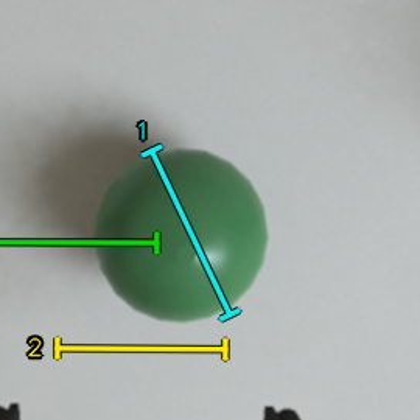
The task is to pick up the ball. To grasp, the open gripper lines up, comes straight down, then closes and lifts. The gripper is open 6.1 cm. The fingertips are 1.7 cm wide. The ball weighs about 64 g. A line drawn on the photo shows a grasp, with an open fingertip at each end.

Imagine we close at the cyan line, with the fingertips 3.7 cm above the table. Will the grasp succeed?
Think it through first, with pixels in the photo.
Open fingertips: [151, 151] and [229, 314]
Way in: clear.
The fingers overlap it by 2.2 cm from their tips.
Width at the pads: 5.6 cm
Once gripped, the pads press on it about 10° from head-on.
Weight: about 64 g
Center of mass: [179, 236], 0.4 cm horizontally from the middle of where it's gripped
The pads can hold that.
Answer: Yes.
